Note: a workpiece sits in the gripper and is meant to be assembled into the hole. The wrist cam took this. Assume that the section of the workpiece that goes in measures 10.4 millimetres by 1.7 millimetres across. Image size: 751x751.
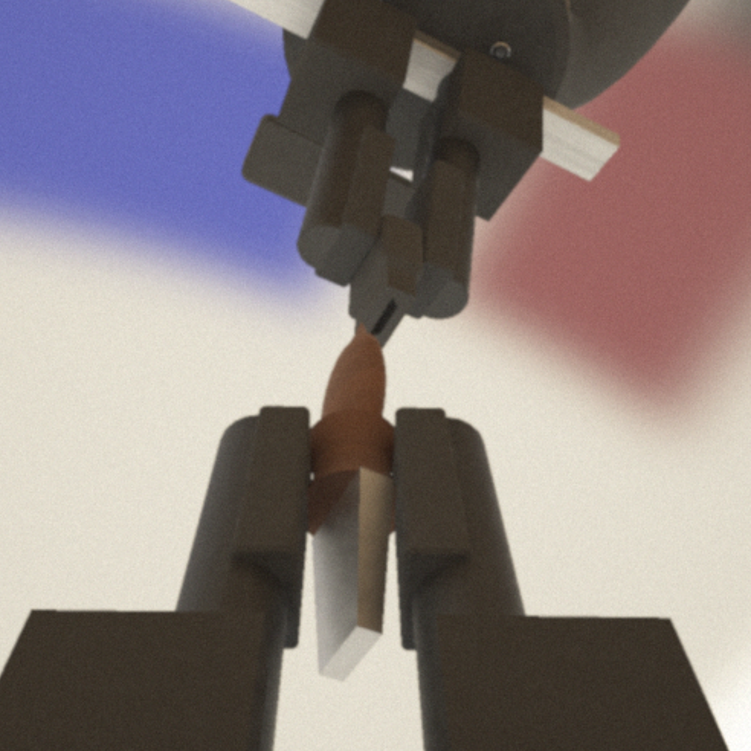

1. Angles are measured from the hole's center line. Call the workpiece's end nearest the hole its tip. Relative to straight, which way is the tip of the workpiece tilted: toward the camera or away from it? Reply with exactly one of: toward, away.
away
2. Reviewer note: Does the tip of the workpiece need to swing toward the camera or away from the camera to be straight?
The tip needs to swing 7° toward the camera.
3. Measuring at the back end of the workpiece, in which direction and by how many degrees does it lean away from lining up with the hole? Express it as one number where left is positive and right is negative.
-2°
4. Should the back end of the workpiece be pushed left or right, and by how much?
Left, 2°
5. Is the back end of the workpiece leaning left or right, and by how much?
Right, 2°
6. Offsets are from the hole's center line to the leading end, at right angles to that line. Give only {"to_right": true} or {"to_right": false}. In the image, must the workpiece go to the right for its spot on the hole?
{"to_right": true}
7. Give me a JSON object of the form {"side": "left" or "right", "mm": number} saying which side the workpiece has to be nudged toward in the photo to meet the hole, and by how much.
{"side": "right", "mm": 5.7}
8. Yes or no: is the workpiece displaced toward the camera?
Yes
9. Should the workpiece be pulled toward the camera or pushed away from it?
pushed
